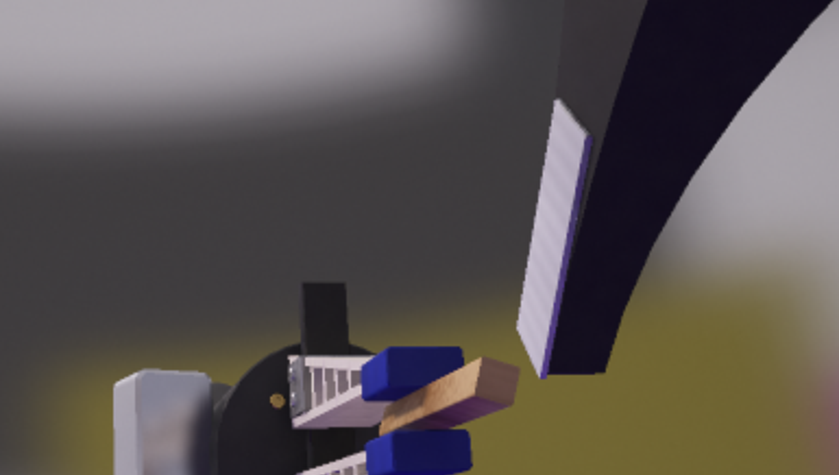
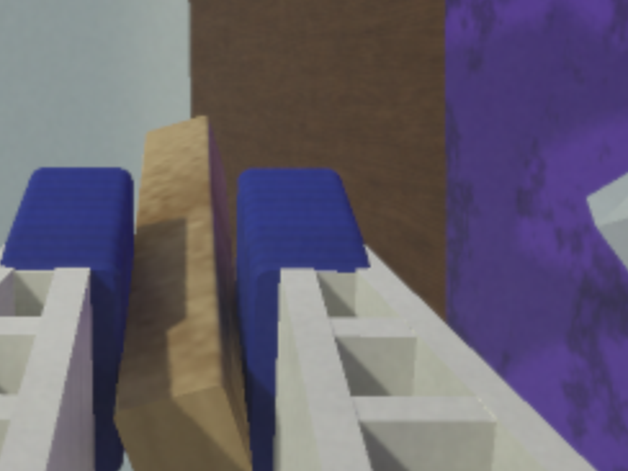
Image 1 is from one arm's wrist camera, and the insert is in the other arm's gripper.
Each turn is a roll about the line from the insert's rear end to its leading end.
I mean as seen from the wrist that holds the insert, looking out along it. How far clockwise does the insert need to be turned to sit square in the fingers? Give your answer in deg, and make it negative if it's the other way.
17

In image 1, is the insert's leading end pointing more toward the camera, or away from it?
Toward
